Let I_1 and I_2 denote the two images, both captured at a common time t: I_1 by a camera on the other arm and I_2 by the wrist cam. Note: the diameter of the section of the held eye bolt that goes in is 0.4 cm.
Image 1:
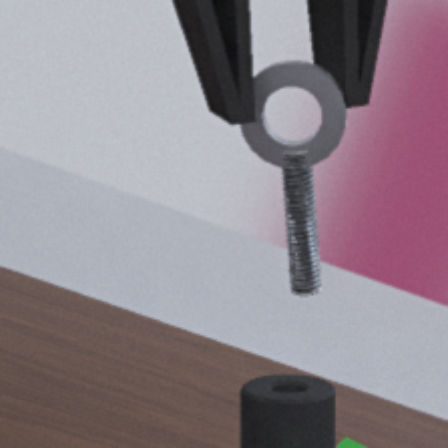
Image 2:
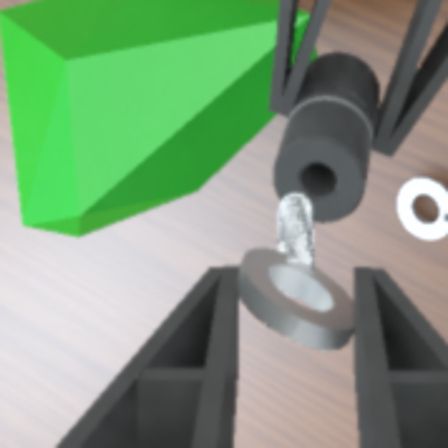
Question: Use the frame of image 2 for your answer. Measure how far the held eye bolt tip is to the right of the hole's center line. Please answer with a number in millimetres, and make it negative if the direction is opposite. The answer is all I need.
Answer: -1.8
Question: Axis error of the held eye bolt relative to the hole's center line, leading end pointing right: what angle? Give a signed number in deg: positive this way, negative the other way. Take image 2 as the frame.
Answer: -6
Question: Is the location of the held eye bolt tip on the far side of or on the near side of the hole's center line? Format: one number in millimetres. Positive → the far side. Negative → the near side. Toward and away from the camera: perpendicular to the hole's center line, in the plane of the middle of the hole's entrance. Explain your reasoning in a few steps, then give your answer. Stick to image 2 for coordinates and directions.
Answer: Image 2: leading end at (295, 209), hole at (318, 181)
Image 1: leading end at (306, 290), hole at (288, 386)
Let g be the gap along the axis, d the offset away from image 2's camera, and s the offset to the right in image 2
s ≈ -1.8 mm
In image 2 it looks 3.6 mm out along the axis: 0.5 g + 0.87 d + 0.01 s = 3.6
In image 1 it looks 11.0 mm out along the axis: 0.96 g + 0.27 d - 0.03 s = 11.0
Solving: g = 12.2 mm, d = -2.9 mm
So: -2.9
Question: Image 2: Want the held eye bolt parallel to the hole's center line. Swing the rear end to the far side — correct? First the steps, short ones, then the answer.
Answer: Leading end at (295, 209)
20 mm back along its center line: (295, 290)
If it were straight, that would be at (268, 317)
The difference has a component of 31.3 px to the near side
At about 9.02 px/mm, that's 31.3 / 9.02 = 3.5 mm
Its rear end leans asin(3.5 / 20) = 10° that way, so its leading end points to the far side
So: Yes
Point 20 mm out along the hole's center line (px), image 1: (289, 221)
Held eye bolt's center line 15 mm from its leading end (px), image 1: (297, 169)
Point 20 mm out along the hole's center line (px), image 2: (296, 276)
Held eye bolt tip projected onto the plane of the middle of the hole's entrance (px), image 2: (309, 156)
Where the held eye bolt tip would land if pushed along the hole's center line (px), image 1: (305, 392)
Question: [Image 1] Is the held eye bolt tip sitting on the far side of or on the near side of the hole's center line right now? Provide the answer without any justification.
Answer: Near side
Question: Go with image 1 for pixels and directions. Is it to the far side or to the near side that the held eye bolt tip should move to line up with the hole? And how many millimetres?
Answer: Far side, 2.7 mm
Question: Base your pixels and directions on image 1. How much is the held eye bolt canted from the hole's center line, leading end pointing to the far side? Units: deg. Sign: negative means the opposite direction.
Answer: 11
